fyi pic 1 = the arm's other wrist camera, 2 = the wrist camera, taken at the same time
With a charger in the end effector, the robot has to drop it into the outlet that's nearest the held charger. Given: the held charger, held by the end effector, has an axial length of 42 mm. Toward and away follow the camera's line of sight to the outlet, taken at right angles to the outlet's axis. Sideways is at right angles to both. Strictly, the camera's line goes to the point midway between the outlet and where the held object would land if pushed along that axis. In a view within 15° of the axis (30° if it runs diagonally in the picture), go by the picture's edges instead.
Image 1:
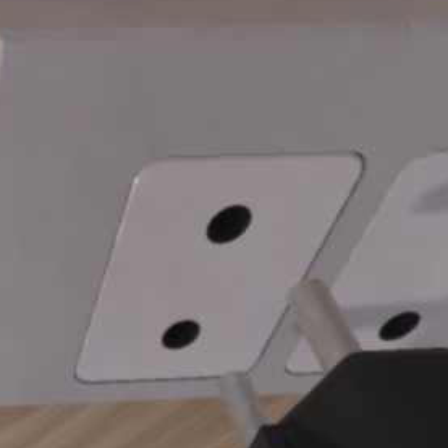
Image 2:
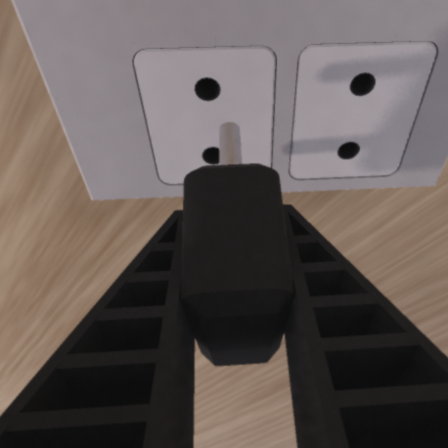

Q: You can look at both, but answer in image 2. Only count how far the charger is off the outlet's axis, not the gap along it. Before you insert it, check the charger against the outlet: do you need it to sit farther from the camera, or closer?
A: Closer
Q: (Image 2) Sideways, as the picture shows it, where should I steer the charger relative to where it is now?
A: Further left
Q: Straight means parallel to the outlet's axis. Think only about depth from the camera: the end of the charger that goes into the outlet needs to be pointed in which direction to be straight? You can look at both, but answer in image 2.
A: Away from the camera
